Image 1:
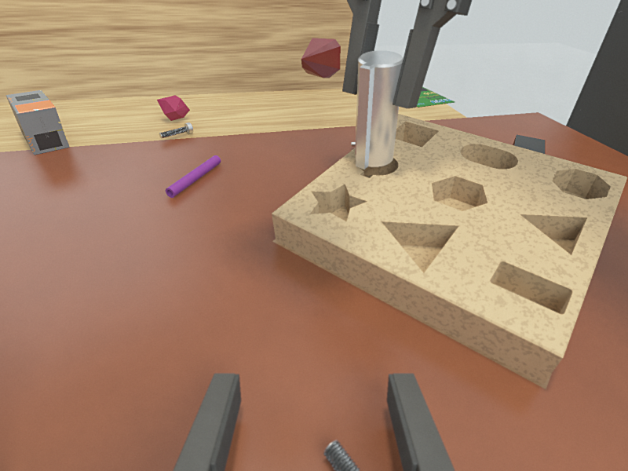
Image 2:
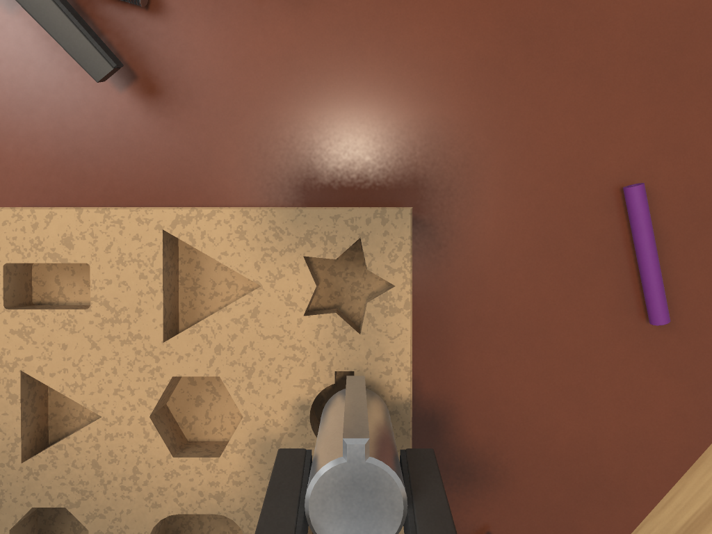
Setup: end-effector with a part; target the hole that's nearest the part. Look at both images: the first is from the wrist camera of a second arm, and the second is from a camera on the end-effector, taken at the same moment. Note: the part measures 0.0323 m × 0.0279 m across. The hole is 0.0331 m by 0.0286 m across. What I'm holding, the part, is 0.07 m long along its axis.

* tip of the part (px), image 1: [373, 157]
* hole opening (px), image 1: [378, 164]
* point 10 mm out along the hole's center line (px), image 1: [379, 152]
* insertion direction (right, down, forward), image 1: [0.05, 0.73, 0.68]
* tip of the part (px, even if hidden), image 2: [355, 420]
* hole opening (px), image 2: [344, 416]
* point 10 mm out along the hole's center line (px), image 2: [344, 424]
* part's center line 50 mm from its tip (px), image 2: [355, 474]
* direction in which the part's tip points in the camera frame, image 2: [0.00, -0.04, 1.00]
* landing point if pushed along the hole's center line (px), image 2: [355, 417]
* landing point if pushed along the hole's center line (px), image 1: [373, 162]

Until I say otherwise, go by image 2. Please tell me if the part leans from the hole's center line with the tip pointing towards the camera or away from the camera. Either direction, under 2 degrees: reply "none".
none

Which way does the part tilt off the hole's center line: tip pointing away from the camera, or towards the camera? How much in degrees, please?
towards, 1.2 degrees

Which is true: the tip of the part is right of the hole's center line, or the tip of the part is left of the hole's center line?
right

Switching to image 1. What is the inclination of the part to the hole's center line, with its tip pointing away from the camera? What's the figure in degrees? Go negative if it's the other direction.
-1.1
